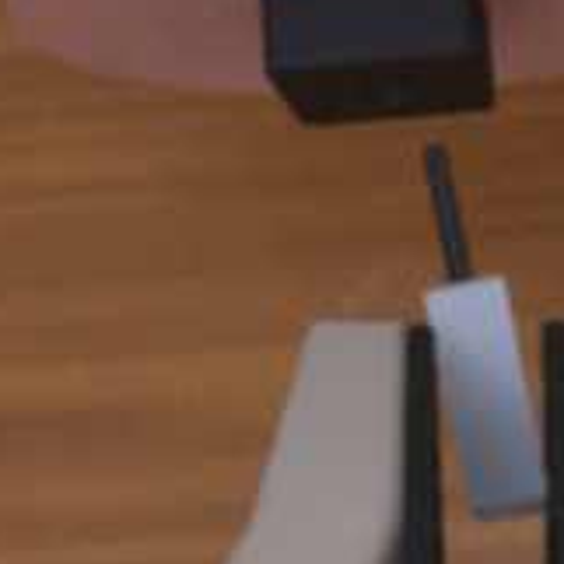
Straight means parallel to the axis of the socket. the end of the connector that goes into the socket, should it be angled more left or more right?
right
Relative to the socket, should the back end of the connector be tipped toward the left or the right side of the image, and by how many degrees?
Toward the left side, 7 degrees
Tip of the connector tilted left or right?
Left
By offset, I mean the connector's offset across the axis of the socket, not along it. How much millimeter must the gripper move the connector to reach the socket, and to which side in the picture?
3 mm to the left
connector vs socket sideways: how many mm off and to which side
3 mm, right
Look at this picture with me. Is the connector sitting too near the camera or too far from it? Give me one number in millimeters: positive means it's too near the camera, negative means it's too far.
+4 mm
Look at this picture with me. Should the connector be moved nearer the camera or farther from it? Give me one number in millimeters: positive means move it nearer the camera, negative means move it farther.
-4 mm
